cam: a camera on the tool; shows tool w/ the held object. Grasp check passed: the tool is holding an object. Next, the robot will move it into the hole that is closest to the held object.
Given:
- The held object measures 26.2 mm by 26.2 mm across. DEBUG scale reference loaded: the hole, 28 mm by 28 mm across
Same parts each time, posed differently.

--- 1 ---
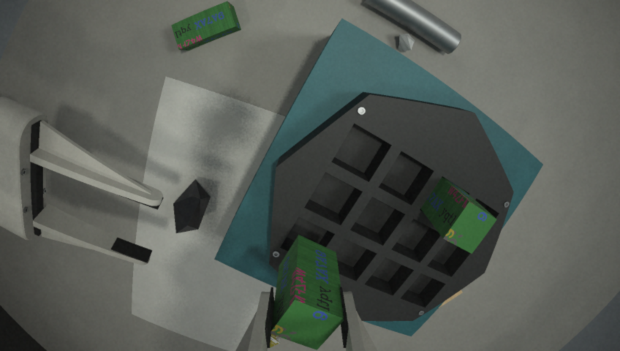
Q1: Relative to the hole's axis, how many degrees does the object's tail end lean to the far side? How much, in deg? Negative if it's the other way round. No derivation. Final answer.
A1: 0

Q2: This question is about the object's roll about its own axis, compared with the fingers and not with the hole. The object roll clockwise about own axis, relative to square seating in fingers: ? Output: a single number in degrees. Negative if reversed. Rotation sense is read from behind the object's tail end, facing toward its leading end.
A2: +29

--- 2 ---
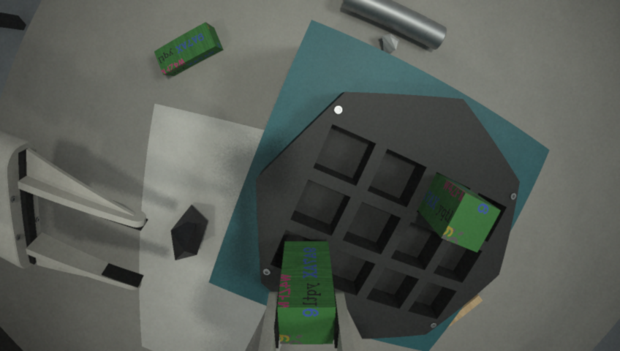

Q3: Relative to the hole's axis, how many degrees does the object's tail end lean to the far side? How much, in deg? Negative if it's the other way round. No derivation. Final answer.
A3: +5

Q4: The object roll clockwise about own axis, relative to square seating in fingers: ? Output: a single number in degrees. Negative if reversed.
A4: 0

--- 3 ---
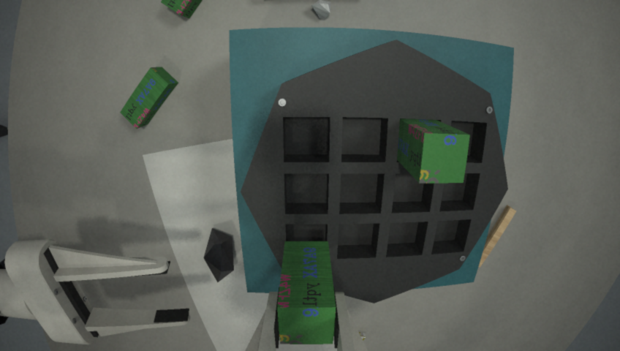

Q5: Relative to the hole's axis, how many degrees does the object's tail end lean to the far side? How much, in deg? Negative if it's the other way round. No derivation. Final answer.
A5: 0

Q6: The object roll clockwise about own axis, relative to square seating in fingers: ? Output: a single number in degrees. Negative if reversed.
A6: 0

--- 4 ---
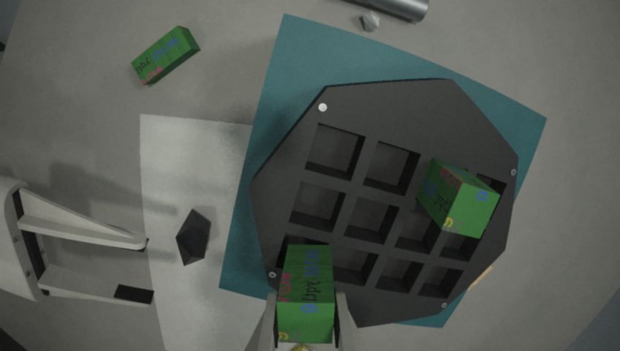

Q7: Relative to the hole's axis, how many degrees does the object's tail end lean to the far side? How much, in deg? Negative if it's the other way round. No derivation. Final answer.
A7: -5

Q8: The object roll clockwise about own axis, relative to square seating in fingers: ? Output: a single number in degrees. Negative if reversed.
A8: 0

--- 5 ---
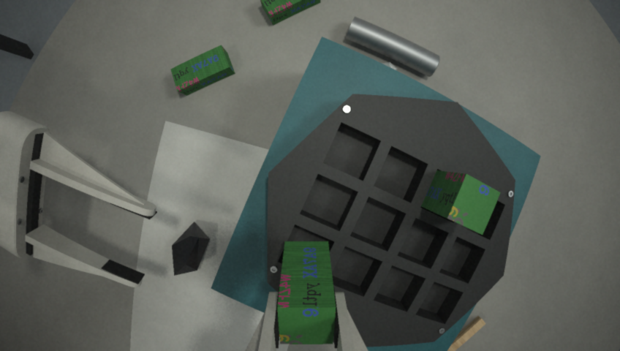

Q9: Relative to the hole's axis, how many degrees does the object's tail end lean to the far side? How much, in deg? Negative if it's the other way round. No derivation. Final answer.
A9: +16

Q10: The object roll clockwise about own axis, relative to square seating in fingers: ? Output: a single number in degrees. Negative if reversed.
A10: 0

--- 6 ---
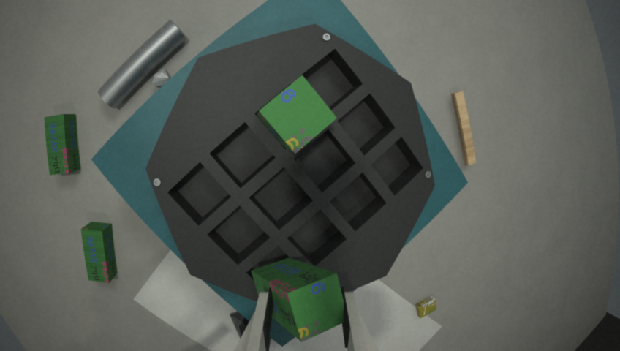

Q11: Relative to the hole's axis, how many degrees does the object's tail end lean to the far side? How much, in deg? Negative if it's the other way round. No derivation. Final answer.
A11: -13

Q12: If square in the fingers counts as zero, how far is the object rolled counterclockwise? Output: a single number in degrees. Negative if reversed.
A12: +15

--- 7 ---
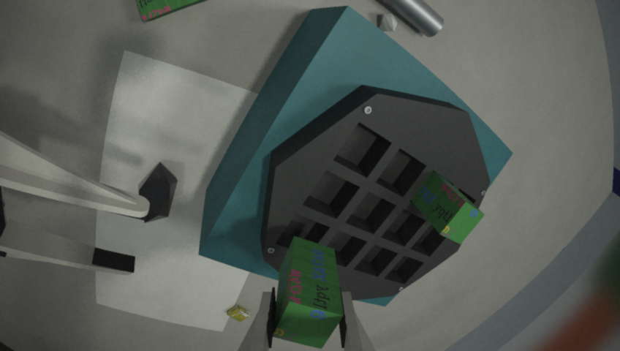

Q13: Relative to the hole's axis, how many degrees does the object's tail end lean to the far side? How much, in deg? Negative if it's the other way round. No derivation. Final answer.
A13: -12

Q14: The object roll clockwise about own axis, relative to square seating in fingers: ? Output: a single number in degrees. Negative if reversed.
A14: +21

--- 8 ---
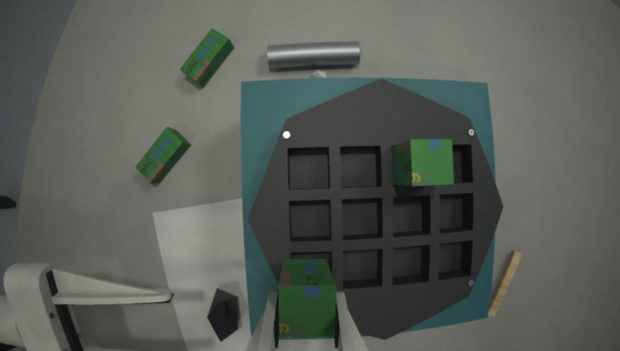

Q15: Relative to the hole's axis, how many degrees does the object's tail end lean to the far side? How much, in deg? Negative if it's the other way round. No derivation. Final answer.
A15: -3

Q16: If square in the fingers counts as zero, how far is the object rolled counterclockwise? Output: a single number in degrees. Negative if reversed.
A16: 0
